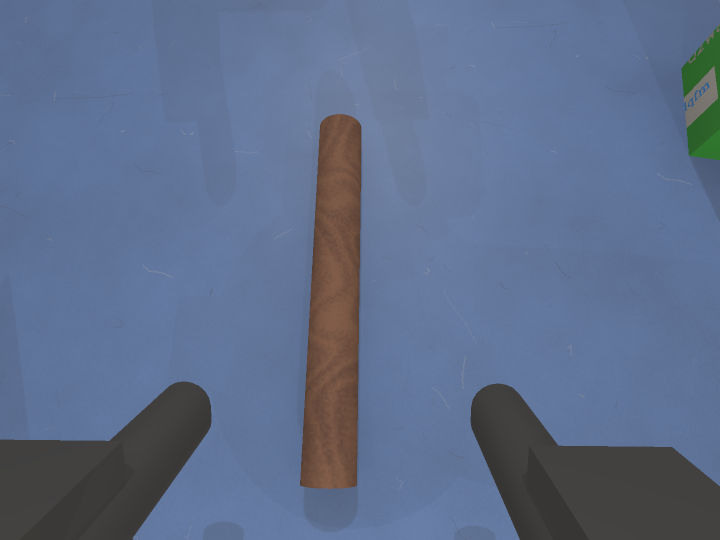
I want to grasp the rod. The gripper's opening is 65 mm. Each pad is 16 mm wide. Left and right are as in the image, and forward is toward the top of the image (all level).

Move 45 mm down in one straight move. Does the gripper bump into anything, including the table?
Yes.

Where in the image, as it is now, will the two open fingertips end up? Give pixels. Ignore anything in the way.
(257, 416) and (442, 418)

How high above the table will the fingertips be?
-1 mm
